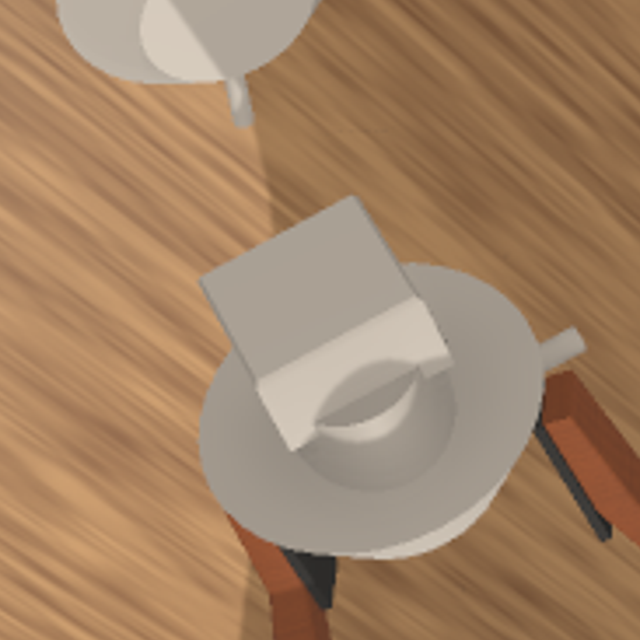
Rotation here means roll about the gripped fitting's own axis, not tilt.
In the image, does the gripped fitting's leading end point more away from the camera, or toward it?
Toward

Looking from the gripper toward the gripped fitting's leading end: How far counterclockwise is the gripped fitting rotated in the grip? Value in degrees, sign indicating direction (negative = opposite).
-25
